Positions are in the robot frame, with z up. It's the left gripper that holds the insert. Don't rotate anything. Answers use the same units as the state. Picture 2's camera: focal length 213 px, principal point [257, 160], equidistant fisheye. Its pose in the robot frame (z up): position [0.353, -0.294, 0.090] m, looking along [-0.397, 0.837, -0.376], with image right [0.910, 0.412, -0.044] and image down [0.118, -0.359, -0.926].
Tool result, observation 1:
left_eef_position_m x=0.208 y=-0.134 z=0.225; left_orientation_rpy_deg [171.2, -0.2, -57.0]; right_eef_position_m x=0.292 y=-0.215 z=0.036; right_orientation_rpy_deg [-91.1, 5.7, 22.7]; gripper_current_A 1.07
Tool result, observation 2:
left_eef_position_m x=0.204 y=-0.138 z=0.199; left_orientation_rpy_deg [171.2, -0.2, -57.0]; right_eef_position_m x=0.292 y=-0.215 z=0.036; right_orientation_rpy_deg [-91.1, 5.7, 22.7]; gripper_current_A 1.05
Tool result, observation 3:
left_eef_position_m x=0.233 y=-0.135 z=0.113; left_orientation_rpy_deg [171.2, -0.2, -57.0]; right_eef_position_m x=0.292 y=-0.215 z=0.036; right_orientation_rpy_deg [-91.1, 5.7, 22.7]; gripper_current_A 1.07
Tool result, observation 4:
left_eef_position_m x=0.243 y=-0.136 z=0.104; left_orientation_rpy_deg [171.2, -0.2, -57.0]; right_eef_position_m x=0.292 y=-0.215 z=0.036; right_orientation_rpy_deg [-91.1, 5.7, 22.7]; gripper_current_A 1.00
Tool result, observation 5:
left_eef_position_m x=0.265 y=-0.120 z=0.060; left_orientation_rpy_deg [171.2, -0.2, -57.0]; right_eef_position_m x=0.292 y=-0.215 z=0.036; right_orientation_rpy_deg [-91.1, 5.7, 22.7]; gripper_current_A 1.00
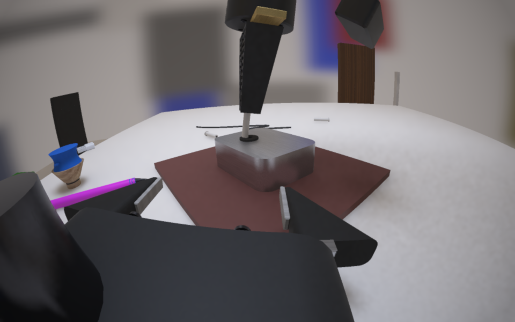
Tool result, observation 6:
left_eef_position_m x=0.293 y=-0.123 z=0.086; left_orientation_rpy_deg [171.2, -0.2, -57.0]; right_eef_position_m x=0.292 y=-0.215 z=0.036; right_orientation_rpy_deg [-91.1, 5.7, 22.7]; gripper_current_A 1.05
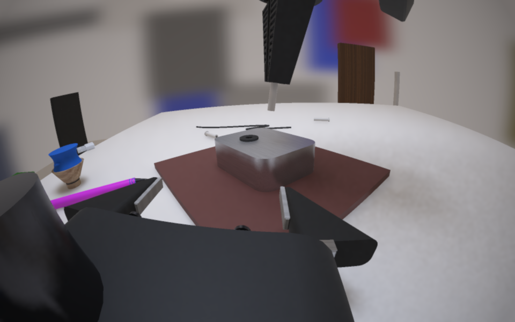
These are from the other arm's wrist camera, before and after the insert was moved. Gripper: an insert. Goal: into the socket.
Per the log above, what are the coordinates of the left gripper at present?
x=0.293 y=-0.123 z=0.086
